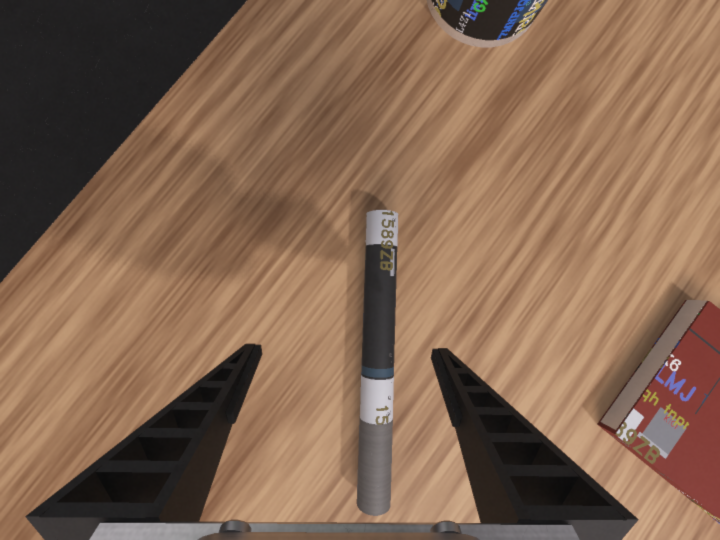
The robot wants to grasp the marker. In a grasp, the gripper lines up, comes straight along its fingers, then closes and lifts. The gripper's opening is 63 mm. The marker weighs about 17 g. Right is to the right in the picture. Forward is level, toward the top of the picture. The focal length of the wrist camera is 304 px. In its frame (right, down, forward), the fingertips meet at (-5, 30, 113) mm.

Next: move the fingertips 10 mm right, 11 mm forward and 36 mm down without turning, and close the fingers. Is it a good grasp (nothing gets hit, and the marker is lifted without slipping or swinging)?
Yes.
